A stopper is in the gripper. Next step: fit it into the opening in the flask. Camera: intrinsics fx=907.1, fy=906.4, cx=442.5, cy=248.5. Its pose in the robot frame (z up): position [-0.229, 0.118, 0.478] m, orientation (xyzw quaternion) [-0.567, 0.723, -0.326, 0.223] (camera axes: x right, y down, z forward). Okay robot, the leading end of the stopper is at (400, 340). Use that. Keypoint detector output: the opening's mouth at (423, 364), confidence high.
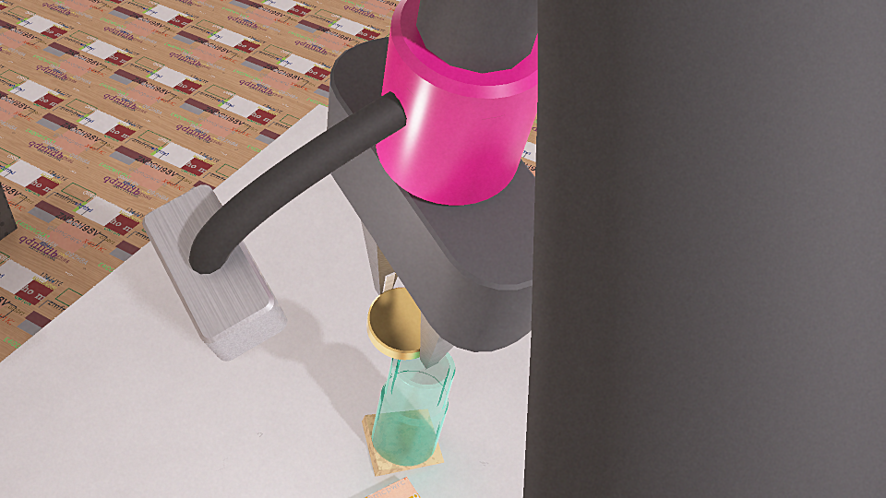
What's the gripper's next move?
Tilt the stopper's rear end 16° further from the camera, pivoting on its leading end. Shift the stopper 16 mm to the right and 6 mm nearer to the camera. Then push it straight in.

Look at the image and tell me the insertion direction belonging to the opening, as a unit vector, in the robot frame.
[0.00, 0.15, -0.99]

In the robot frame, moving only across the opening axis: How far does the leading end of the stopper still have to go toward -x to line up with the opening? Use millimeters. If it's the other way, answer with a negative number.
+12

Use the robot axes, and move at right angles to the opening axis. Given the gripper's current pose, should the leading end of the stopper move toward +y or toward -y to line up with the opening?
-y

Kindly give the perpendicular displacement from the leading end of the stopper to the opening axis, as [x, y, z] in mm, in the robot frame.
[-12.1, -12.4, -1.8]

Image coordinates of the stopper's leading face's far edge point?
(404, 324)

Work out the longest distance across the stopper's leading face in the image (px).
39

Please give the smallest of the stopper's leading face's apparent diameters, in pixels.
35

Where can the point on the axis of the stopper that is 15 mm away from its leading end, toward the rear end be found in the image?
(402, 328)

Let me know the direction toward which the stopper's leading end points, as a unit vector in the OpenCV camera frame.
[-0.15, 0.54, 0.83]

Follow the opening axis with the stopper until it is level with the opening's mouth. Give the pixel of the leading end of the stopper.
(397, 349)

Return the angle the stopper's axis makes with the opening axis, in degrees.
16
